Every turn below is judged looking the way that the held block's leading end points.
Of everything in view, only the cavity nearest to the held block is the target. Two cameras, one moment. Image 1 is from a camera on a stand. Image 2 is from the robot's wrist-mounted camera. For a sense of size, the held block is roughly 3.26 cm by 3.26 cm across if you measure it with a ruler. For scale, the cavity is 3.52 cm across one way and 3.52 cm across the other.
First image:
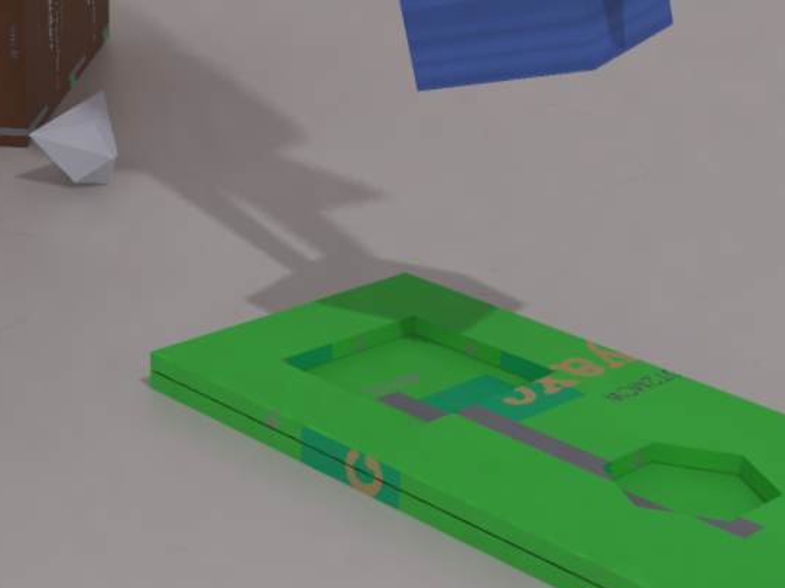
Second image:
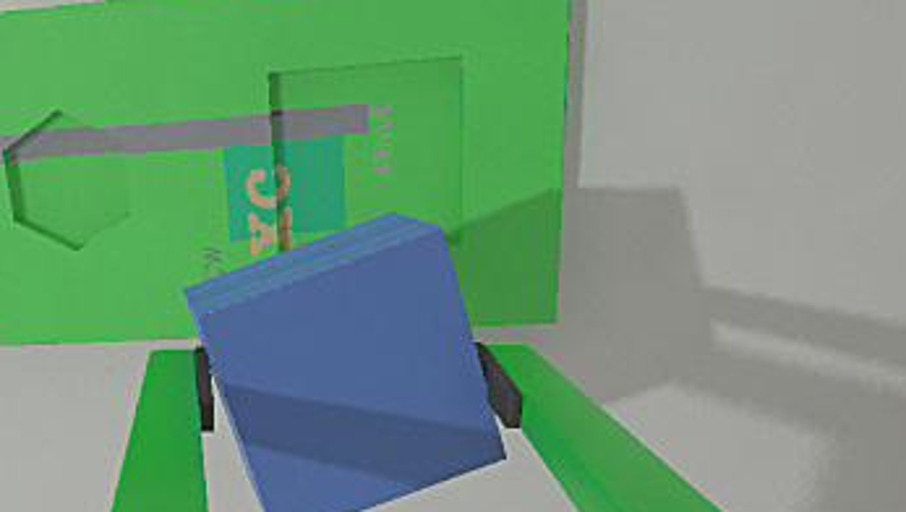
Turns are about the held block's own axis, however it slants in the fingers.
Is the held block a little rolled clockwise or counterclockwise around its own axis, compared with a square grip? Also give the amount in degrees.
19° counterclockwise
